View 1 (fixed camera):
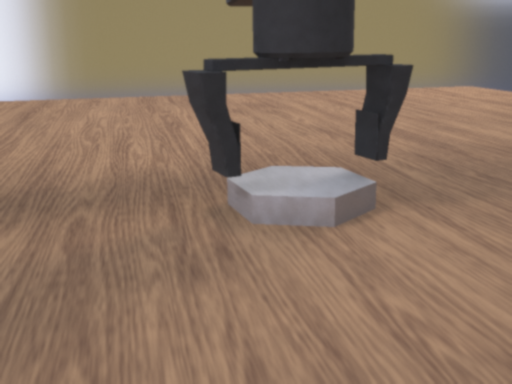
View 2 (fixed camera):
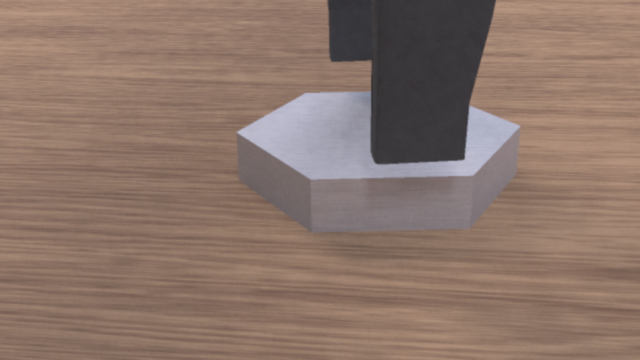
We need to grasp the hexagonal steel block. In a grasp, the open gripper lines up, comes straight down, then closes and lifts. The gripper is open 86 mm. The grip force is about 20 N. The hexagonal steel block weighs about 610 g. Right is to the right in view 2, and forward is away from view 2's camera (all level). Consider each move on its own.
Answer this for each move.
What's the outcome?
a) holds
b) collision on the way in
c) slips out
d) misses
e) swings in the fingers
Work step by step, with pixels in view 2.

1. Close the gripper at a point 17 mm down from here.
Open fingertips: [364, 107] and [412, 209]
Their height above the table: 8 mm
Way in: clear.
The fingers overlap it by 7 mm from their tips.
Width at the pads: 76 mm
Once gripped, the pads press on it head-on.
Weight: about 610 g
Center of mass: [378, 153], 2 mm horizontally from the middle of where it's gripped
The pads can hold that.
Answer: a

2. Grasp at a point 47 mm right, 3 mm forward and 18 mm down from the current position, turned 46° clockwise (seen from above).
Open fingertips: [459, 193] and [592, 114]
Their height above the table: 7 mm
Way in: a finger hits the hexagonal steel block at [478, 172].
Answer: b

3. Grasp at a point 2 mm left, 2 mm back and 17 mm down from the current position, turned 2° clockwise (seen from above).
Open fingertips: [363, 107] and [397, 211]
Their height above the table: 9 mm
Way in: clear.
The fingers overlap it by 7 mm from their tips.
Width at the pads: 76 mm
Once gripped, the pads press on it head-on.
Weight: about 610 g
Center of mass: [378, 153], 0 mm horizontally from the middle of where it's gripped
The pads can hold that.
Answer: a
